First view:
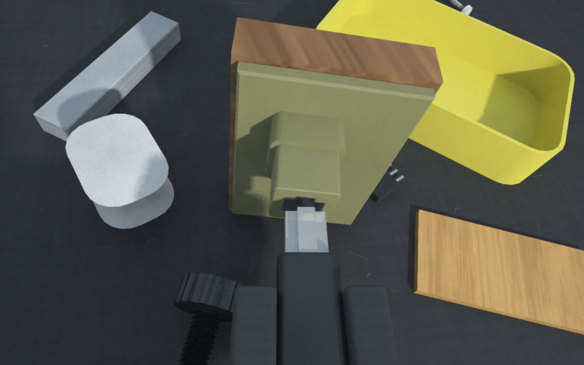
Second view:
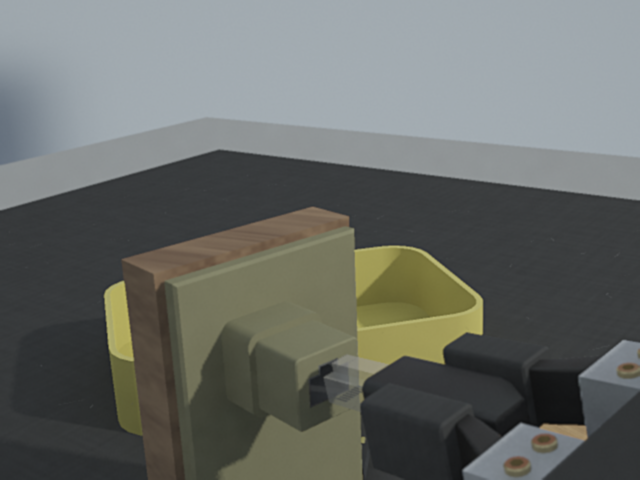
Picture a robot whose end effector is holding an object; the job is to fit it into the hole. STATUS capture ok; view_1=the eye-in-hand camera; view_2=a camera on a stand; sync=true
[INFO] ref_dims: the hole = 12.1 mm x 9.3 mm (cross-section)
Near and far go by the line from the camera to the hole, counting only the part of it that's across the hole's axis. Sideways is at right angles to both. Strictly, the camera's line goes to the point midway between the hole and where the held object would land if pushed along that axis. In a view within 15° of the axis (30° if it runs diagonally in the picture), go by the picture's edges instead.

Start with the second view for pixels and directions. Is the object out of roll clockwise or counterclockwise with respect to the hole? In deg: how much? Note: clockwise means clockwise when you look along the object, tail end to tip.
6 degrees counterclockwise

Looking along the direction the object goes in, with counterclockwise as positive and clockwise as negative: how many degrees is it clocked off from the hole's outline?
6°

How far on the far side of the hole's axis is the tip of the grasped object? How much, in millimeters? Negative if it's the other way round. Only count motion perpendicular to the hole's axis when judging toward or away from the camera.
-1.9

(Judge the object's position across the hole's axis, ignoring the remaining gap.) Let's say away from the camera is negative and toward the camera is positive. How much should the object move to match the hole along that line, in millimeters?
-1.9 mm

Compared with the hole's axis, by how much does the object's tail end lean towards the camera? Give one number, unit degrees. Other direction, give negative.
3

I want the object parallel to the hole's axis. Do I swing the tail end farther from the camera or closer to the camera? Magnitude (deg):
3 degrees farther

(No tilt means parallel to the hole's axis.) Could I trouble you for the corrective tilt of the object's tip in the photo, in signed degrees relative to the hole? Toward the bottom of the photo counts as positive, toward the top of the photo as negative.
-7°

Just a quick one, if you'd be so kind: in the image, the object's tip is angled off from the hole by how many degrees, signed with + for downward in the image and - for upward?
+7°
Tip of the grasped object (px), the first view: [304, 216]
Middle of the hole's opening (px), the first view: [302, 206]
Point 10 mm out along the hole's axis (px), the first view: [302, 236]
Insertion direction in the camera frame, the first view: [0.03, -0.85, 0.52]
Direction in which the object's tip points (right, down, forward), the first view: [-0.02, -0.78, 0.62]
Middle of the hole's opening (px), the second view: [329, 384]
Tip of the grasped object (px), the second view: [343, 379]
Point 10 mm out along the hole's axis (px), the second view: [357, 398]
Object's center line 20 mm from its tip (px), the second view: [404, 396]
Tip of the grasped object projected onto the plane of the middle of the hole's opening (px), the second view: [328, 372]
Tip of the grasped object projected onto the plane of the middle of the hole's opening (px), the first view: [304, 201]
